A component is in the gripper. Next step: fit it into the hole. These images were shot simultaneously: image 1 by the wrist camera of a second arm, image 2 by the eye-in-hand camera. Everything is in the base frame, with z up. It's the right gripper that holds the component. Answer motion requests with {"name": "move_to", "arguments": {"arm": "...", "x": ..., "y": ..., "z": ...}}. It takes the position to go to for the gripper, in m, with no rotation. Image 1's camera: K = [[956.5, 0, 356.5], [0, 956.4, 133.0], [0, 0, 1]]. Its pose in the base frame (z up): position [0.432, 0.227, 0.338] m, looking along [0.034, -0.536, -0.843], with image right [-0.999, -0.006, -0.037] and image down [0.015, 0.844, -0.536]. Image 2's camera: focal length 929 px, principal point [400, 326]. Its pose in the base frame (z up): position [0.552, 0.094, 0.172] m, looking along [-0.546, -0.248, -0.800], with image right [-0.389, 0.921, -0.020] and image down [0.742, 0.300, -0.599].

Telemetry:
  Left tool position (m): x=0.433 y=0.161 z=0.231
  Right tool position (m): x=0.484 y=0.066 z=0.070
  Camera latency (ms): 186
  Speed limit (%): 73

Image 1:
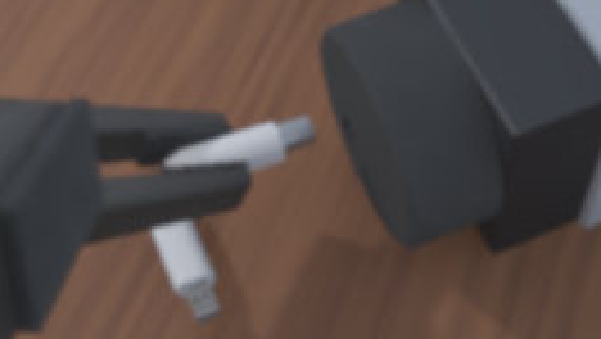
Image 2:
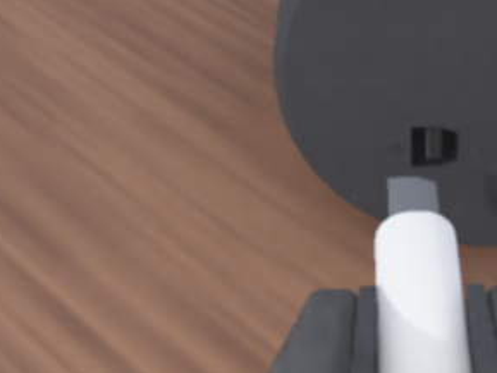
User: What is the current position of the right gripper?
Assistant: x=0.484 y=0.066 z=0.070

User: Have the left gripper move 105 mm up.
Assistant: {"name": "move_to", "arguments": {"arm": "left", "x": 0.433, "y": 0.161, "z": 0.336}}
